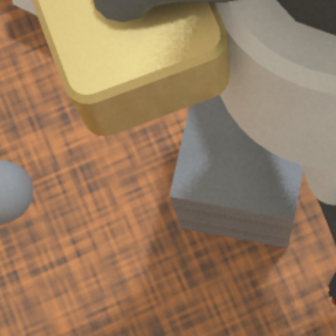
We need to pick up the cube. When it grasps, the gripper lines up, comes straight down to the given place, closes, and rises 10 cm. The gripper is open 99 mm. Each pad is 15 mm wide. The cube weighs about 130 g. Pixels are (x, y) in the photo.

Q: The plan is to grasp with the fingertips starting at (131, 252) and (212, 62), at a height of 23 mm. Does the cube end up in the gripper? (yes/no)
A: no
